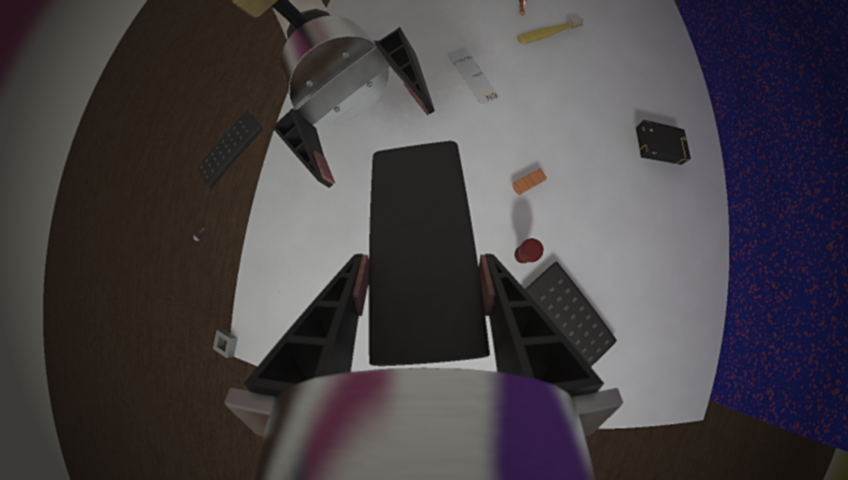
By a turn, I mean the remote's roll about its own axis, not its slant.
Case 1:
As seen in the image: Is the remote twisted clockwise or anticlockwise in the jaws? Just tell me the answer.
anticlockwise
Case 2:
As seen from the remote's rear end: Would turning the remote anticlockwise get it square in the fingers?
no
